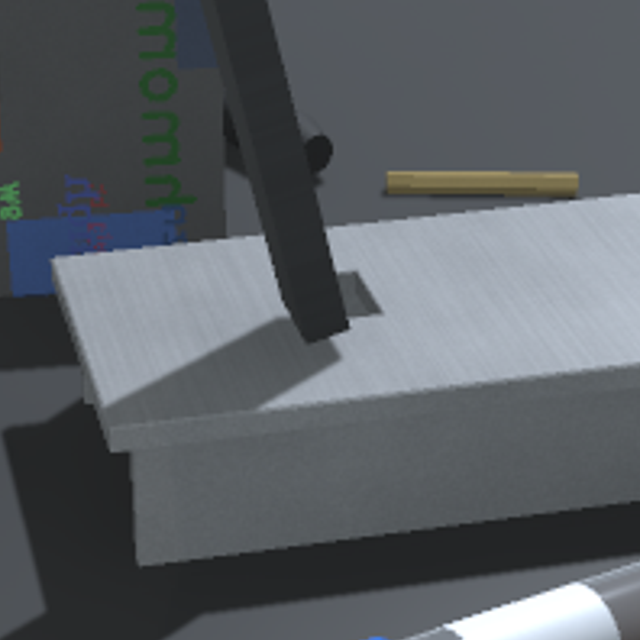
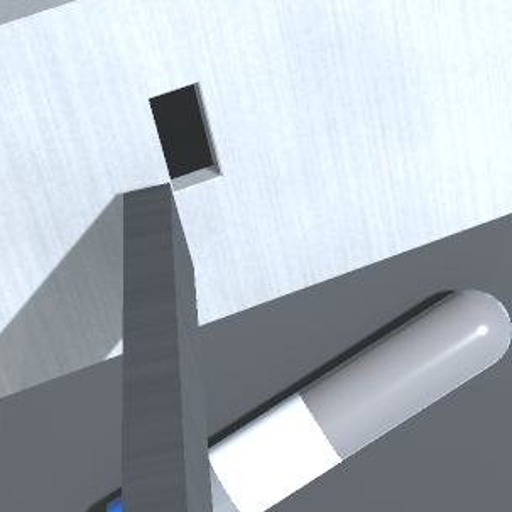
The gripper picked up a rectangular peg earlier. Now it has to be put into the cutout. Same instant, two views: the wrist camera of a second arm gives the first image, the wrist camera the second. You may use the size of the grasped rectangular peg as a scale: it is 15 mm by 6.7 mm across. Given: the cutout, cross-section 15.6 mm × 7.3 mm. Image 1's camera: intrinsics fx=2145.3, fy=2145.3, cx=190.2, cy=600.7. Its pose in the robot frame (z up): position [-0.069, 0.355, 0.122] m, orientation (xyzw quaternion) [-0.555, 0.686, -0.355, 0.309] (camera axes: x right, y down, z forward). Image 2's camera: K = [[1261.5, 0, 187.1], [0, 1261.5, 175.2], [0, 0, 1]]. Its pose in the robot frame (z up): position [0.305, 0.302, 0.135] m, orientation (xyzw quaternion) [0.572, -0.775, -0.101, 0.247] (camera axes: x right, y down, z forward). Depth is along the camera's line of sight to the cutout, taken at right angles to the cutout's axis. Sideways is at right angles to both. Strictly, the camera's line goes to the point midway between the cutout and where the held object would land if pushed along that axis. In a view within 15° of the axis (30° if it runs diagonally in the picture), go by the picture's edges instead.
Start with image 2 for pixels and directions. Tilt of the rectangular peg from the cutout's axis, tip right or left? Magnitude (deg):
Right, 13.2 degrees

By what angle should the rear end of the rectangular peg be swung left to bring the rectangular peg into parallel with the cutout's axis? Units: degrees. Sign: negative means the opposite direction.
-13.2

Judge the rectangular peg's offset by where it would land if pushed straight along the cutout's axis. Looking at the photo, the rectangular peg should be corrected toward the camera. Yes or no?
Yes

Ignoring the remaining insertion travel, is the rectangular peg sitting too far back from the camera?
Yes.
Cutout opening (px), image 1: [346, 294]
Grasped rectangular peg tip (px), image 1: [315, 315]
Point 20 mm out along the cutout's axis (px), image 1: [347, 170]
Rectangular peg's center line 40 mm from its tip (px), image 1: [249, 64]
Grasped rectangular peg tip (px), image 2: [159, 230]
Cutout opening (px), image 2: [186, 139]
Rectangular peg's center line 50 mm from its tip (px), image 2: [168, 475]
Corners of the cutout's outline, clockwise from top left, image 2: [148, 99], [198, 83], [221, 176], [174, 192]
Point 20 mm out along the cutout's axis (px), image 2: [227, 203]
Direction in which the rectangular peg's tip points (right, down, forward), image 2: [-0.04, -0.50, 0.86]
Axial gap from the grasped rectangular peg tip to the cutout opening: 0.0028 m
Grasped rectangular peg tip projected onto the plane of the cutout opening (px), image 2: [154, 221]
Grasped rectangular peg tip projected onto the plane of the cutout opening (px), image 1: [315, 332]
